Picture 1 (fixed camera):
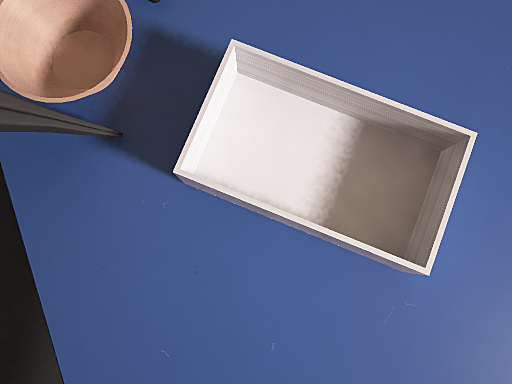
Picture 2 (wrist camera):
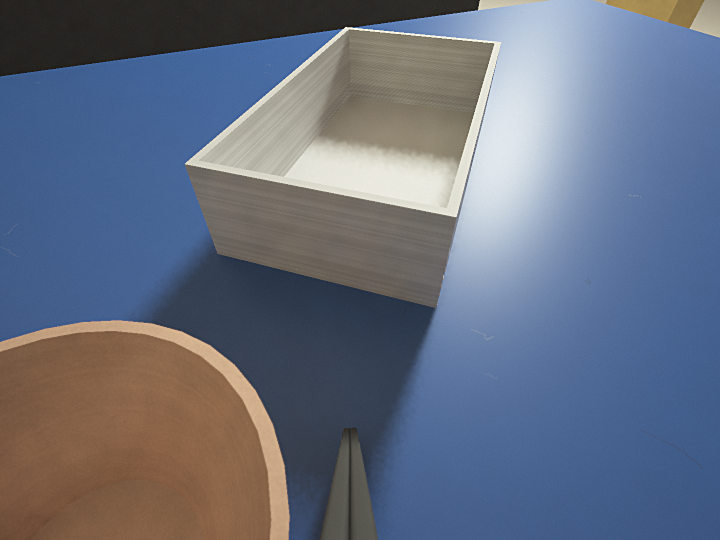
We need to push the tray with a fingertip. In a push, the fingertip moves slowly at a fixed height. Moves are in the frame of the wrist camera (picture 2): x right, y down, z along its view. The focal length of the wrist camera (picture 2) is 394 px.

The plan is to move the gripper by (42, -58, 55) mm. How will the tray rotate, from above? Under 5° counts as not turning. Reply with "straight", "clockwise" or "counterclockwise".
counterclockwise
